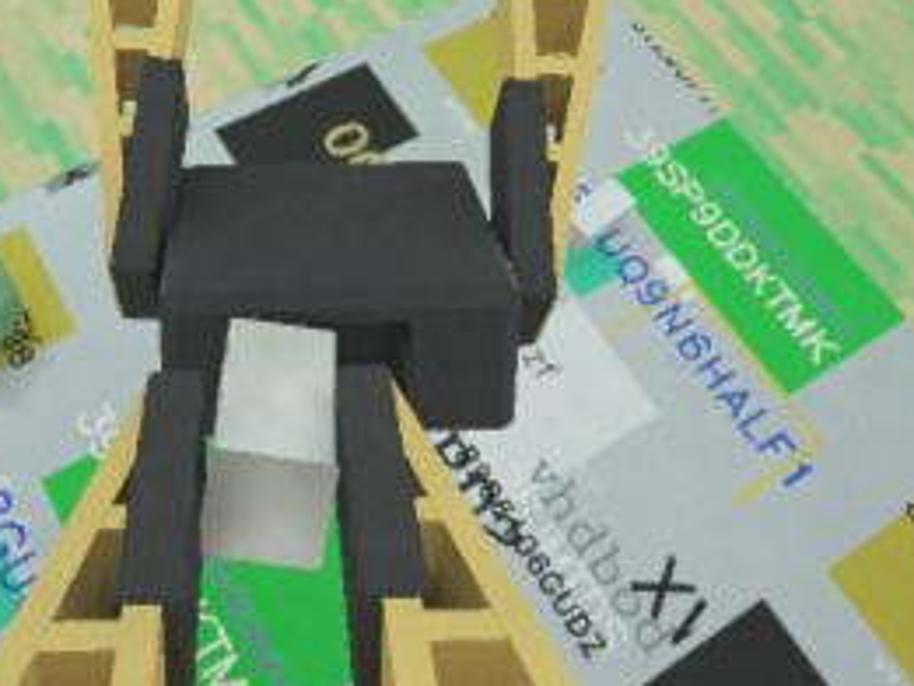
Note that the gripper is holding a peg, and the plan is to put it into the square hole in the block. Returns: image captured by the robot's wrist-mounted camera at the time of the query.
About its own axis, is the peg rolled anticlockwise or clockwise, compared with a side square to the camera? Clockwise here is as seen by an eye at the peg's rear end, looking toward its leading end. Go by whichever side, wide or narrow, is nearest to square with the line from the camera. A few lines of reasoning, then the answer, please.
Across its leading end, its midline runs from (223, 363) to (328, 378)
Square to the camera, that would run from (222, 367) to (329, 374)
So it's rolled about 5° clockwise
Answer: clockwise

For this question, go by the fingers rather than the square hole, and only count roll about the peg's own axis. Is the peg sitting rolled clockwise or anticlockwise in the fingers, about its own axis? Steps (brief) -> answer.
Across its leading end, its midline runs from (223, 363) to (328, 378)
Square in the fingers, that would run from (222, 371) to (329, 371)
So it's rolled about 9° clockwise
Answer: clockwise

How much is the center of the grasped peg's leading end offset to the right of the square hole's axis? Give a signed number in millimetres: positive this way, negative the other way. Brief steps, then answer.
Leading end at (276, 371), square hole at (356, 370)
Gap along the axis ≈ 4.8 mm
Pushed straight in, it lands at (275, 351)
Its miss has a component of 78.8 px to the left
Scale that way ≈ 7.66 px/mm
Offset = 78.8 / 7.66 = 10.3 mm
Answer: -10.3

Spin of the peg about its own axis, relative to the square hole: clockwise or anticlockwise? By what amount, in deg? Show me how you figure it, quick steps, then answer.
Across its leading end, its midline runs from (223, 363) to (328, 378)
Matched to the square hole, that would run from (222, 371) to (329, 371)
So it's rolled about 9° clockwise
Answer: 9° clockwise

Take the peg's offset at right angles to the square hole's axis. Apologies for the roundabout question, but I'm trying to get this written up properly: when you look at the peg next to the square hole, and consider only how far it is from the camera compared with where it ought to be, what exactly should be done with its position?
Move it farther from the camera

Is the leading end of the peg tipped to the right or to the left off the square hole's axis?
right

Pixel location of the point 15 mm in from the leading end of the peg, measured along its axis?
(271, 442)

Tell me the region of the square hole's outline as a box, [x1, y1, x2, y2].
[303, 322, 409, 416]

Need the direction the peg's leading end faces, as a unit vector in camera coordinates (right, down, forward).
[0.02, -0.31, 0.95]

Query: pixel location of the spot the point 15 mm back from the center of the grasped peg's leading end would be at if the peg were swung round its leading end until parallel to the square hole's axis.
(277, 442)

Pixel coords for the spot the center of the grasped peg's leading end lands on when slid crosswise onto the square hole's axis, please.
(359, 390)
